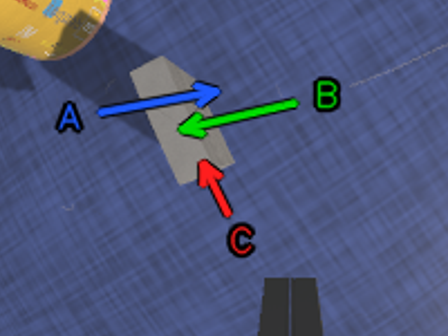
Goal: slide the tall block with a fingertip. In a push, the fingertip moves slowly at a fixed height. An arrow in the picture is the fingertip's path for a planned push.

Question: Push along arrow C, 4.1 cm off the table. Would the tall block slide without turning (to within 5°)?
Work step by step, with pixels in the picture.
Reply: The push goes from (227, 213) to (203, 164).
In the picture, it goes mostly up.
The center of mass is at (188, 123). Projected to the push's height, it's at (182, 122).
The push's line passes through the center of mass.
Pushing up, through the center of mass, slides it with almost no turn.
Answer: Yes.
